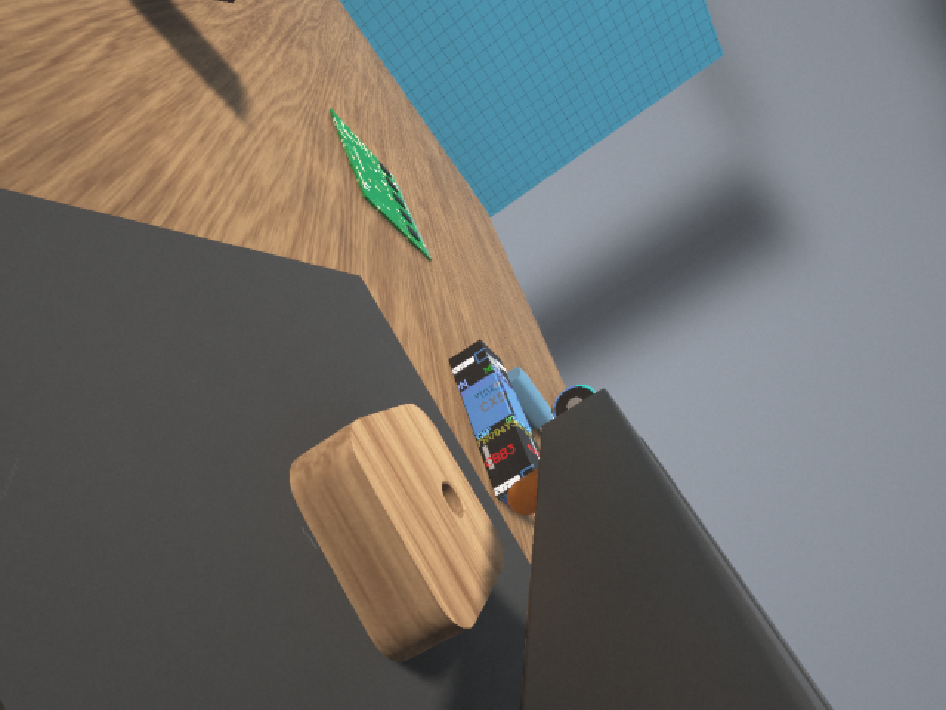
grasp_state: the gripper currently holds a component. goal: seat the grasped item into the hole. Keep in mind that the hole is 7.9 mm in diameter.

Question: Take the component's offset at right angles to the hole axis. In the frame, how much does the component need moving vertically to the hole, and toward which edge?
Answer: 7 mm, toward the top edge

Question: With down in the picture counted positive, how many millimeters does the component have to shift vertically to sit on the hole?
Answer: -7 mm

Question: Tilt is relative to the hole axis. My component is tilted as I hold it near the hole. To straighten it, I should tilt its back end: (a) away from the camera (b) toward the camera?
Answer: a

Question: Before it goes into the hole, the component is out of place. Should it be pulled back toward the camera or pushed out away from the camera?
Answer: Pulled back
